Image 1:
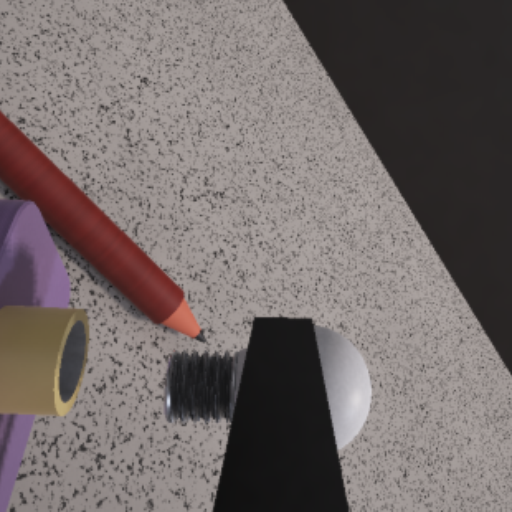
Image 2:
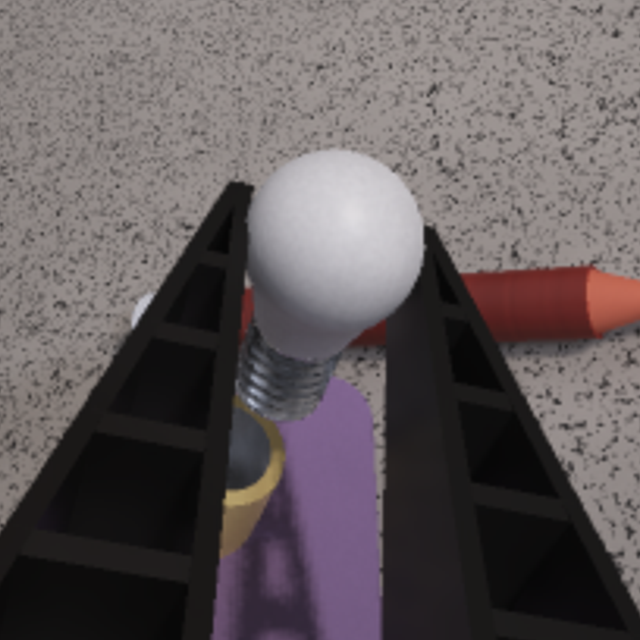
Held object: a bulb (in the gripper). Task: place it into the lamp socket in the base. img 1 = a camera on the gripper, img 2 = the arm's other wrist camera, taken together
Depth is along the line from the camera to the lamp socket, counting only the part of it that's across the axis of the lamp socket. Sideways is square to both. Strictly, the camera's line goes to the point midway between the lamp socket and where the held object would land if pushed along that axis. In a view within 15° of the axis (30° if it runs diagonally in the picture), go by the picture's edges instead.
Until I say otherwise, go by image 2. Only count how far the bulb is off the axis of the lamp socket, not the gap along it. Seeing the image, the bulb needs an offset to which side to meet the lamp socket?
The left
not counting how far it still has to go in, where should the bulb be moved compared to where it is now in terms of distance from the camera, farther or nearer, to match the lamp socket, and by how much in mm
farther, 2.0 mm
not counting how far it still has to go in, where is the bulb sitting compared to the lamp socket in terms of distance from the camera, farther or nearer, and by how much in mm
nearer, 2.0 mm
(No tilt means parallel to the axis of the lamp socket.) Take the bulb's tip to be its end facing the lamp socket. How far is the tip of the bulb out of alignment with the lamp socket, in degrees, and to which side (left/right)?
3.1 degrees, right
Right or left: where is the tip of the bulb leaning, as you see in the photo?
right
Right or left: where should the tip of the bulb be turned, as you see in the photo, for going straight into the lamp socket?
left
